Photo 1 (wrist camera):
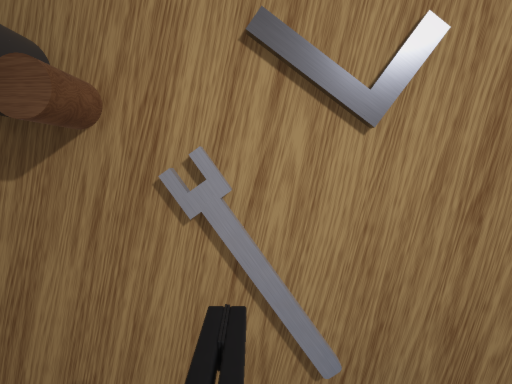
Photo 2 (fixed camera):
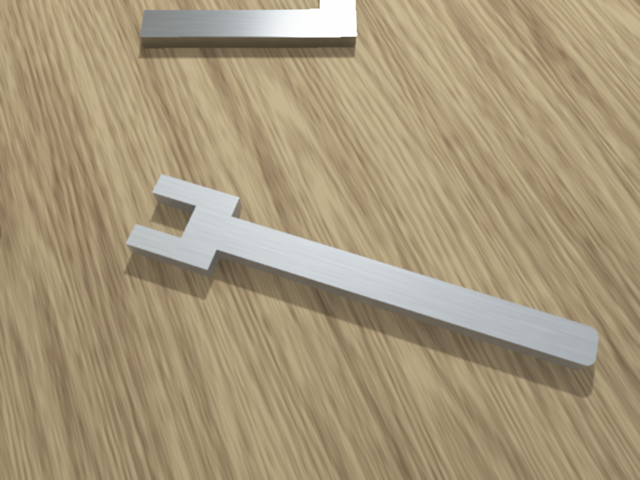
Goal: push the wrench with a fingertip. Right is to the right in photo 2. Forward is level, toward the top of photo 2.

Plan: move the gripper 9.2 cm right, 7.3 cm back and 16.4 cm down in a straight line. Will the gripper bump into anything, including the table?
No
